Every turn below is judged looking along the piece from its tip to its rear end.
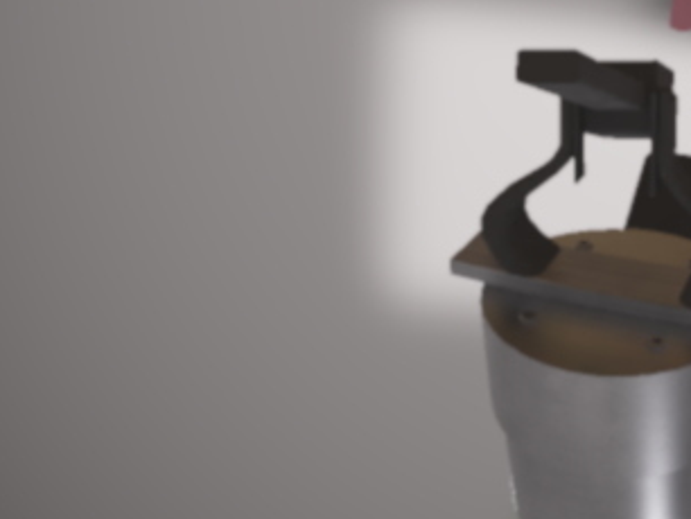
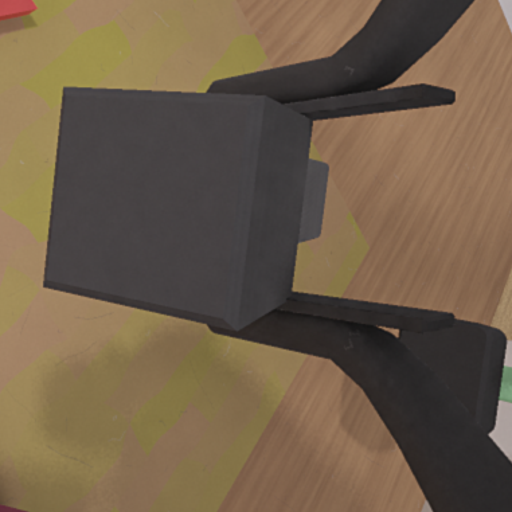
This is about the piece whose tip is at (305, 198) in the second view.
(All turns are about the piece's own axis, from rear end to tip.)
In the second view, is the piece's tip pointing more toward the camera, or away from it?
Away
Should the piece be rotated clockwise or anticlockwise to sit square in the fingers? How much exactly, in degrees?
Clockwise, 7 deg
